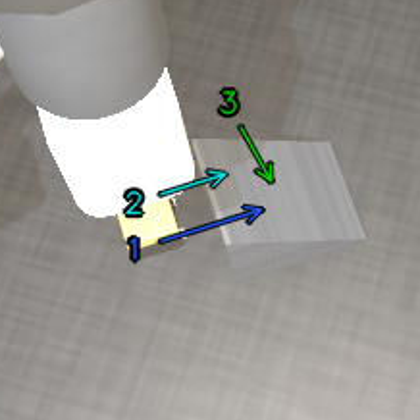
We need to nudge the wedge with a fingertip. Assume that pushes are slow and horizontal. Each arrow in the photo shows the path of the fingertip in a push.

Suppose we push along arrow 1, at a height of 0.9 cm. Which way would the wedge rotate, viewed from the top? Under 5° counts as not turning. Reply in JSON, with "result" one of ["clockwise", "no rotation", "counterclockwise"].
{"result": "no rotation"}
